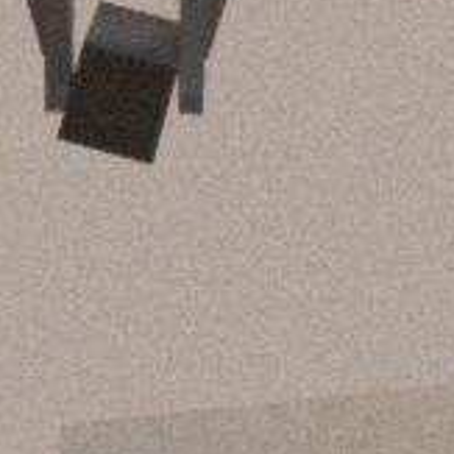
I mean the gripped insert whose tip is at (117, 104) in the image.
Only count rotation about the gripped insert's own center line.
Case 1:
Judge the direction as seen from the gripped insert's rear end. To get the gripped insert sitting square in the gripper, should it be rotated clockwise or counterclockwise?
Clockwise

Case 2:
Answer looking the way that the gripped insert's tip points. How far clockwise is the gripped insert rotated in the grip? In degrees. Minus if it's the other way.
-14
